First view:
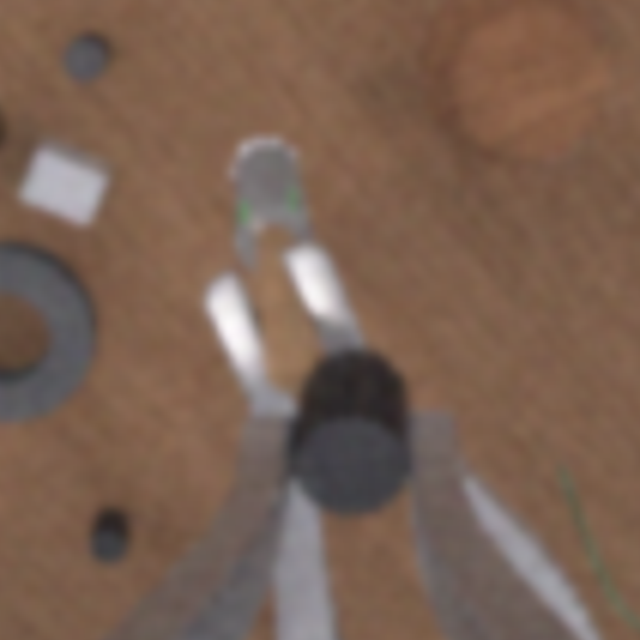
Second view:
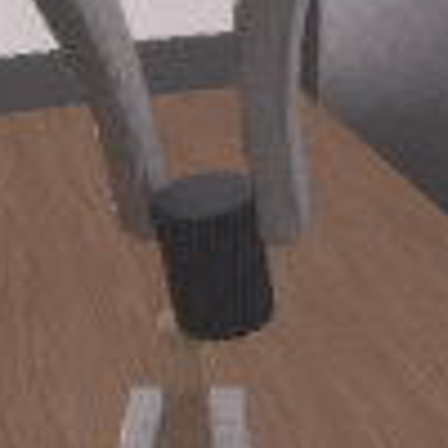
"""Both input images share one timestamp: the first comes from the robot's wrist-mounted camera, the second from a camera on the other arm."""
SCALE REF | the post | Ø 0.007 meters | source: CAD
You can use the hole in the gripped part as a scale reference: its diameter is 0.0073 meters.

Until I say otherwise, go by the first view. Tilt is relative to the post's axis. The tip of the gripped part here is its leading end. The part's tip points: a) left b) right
b
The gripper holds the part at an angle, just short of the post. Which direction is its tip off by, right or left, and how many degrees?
Right, 7 degrees
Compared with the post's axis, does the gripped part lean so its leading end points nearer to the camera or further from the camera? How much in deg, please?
4 degrees nearer
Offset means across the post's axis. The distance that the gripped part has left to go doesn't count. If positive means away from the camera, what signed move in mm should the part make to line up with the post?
-4 mm
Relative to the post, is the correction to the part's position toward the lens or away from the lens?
Toward the lens
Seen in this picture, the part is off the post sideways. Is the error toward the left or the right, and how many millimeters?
Toward the right, 8 mm
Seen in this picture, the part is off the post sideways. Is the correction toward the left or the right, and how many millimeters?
Toward the left, 8 mm
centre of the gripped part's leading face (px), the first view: (354, 394)
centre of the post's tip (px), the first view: (290, 369)
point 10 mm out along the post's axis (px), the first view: (294, 398)
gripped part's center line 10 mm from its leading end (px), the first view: (352, 431)
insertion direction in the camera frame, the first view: [-0.09, -0.39, 0.92]
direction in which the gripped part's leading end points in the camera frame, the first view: [0.02, -0.47, 0.88]
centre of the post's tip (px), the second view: (180, 318)
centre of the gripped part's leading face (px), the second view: (225, 313)
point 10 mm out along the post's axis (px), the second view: (177, 258)
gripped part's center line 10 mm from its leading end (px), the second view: (214, 253)
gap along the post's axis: 0.4 cm
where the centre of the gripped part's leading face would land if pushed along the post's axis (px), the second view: (225, 336)
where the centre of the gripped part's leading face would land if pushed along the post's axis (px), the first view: (351, 383)
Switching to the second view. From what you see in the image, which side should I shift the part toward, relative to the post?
The left
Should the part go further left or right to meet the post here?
left
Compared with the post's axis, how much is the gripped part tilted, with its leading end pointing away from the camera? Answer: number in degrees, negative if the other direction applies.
2
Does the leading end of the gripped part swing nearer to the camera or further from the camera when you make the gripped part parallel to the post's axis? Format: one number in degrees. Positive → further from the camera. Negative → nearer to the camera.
-2
